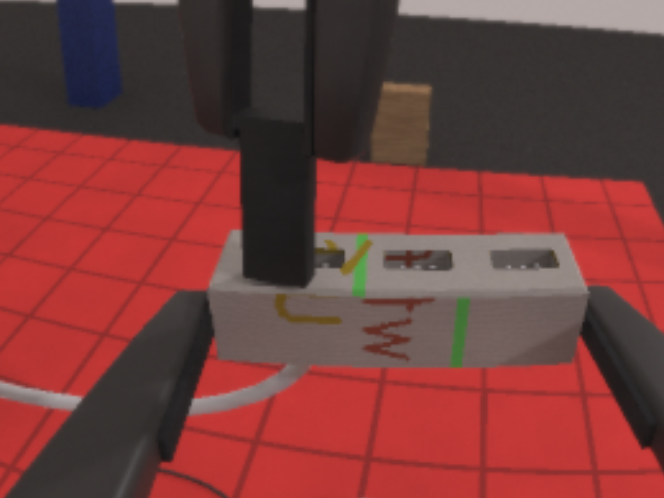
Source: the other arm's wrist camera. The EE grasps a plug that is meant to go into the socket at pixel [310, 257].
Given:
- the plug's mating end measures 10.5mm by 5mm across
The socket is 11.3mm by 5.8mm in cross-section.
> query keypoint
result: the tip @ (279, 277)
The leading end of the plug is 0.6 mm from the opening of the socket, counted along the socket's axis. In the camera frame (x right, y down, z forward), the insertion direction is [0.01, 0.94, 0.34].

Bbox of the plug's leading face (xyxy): [241, 264, 315, 289]
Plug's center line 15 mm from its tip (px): (278, 188)
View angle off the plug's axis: 61°
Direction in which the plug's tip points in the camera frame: [-0.03, 0.98, 0.21]
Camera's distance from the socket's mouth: 11.0 cm
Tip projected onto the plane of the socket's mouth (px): (279, 280)

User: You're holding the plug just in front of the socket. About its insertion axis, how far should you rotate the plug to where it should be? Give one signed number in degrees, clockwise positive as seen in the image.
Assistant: -12°

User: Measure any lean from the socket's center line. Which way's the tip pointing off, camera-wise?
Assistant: Toward the camera.

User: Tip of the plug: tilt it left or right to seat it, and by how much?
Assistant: Right by 3°

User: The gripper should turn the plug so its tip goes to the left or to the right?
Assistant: So the tip goes to the right.

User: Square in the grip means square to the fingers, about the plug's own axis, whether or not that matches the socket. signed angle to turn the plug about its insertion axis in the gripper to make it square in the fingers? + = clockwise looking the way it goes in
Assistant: +17°

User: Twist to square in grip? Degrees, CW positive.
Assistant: +17°

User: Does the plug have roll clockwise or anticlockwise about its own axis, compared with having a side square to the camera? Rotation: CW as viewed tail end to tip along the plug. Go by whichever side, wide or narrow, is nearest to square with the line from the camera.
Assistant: Clockwise

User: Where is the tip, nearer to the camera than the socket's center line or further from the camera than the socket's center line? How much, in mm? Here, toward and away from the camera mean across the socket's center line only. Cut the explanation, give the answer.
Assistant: 6 mm nearer

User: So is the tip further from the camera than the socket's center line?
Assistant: No
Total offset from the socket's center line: 8 mm
